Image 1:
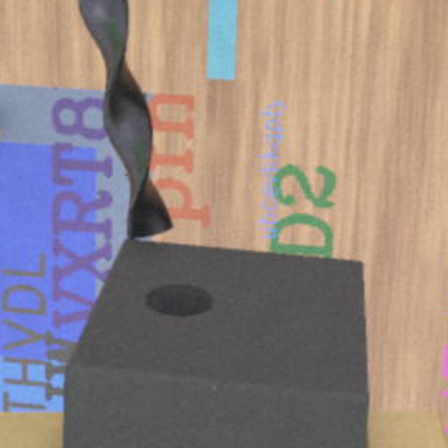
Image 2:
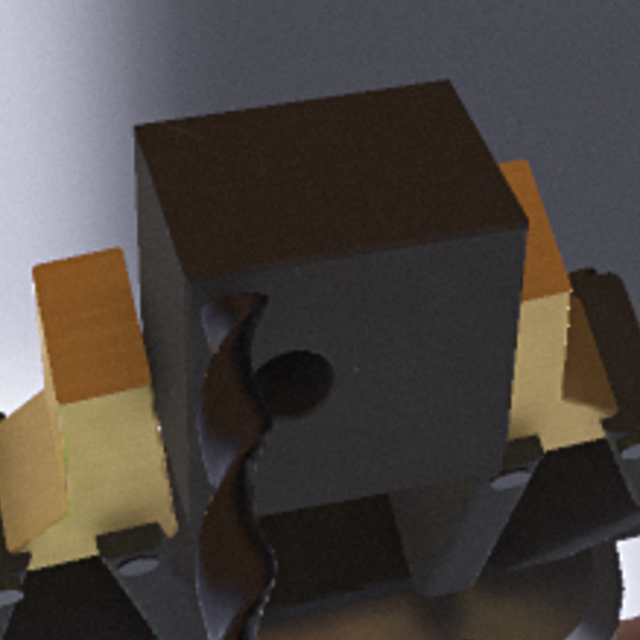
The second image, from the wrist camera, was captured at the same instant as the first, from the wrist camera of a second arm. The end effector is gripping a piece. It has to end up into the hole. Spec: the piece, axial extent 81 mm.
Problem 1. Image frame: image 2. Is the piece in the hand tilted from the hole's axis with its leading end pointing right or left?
right
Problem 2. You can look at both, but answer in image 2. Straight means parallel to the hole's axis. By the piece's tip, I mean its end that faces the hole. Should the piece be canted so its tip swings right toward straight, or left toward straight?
Left
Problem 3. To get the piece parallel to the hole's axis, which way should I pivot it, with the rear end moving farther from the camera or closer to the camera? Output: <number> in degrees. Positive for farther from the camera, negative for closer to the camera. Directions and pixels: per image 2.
4
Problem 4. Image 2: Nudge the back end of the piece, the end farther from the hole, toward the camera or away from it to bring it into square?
Away from it
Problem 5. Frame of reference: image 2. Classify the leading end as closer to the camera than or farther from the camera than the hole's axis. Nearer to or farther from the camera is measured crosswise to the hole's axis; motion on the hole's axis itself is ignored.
closer
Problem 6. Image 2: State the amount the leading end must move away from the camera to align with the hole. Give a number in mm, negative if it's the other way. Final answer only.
13.4
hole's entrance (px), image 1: [180, 297]
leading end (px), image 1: [150, 232]
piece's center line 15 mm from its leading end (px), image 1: [127, 119]
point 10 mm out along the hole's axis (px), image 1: [183, 216]
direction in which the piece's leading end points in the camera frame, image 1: [0.18, 0.97, 0.17]
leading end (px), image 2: [234, 305]
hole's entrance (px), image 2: [292, 386]
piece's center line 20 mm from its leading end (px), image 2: [236, 480]
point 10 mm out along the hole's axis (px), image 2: [322, 466]
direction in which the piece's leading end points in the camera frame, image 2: [-0.01, -0.55, 0.83]
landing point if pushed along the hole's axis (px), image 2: [229, 291]
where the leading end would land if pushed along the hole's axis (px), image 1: [149, 246]
